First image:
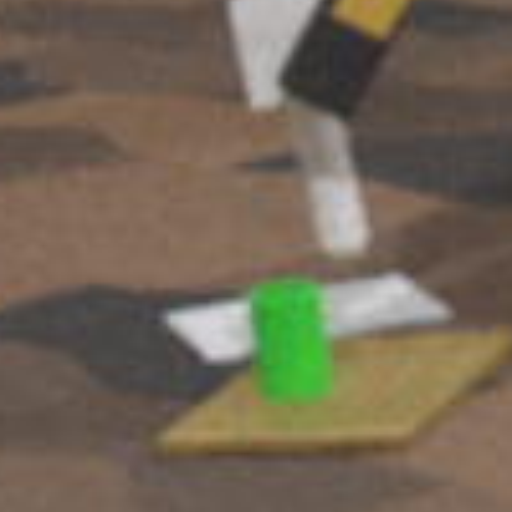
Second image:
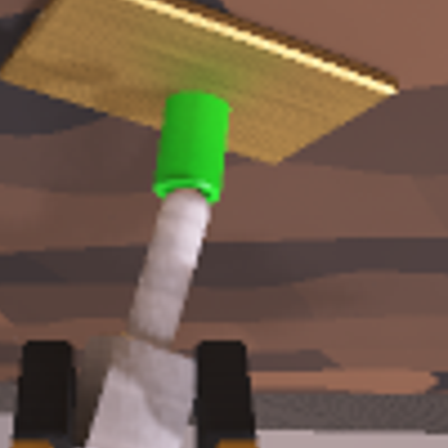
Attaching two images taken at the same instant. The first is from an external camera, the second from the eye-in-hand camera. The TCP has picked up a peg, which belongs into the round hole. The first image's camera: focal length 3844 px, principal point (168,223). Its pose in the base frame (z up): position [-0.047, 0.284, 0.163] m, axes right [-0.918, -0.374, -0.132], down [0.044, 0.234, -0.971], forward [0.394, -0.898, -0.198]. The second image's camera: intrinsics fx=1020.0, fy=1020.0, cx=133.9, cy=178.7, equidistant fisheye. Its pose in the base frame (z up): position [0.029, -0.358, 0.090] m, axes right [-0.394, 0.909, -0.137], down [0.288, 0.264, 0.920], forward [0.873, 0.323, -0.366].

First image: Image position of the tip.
(347,261)
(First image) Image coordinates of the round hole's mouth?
(282,289)
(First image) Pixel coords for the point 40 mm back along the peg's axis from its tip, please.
(295,27)
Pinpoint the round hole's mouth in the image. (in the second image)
(186,193)
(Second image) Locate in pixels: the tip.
(191,189)
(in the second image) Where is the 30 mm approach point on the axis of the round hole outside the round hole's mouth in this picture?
(165,356)
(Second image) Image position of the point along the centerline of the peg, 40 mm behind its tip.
(124,419)
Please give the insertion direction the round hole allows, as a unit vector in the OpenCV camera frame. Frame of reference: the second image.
[0.14, -0.92, 0.37]
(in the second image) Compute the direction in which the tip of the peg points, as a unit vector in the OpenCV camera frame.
[0.28, -0.92, 0.27]
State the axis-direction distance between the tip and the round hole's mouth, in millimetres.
3.4 mm
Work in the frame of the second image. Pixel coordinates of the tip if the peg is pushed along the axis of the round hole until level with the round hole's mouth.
(193,170)
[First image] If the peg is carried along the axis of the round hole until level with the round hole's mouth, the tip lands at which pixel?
(350,281)
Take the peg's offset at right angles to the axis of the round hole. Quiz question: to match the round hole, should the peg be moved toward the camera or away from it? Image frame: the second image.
Away from it
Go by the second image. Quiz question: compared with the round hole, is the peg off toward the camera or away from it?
Toward it
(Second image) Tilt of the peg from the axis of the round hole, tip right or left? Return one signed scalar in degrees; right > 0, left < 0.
8.4
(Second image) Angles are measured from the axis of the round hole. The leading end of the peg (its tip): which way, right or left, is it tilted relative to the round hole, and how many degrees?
Right, 8.4°
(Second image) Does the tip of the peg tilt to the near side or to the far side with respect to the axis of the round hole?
near side
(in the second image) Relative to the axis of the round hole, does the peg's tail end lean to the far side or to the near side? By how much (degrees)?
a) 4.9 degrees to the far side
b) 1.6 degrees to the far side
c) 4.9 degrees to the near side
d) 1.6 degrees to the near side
a
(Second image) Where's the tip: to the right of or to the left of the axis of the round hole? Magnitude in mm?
right, 0.7 mm
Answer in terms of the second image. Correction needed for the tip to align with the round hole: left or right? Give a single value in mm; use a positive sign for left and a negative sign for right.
0.7
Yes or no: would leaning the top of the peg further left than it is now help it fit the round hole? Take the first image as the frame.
no
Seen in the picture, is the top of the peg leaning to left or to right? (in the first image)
left
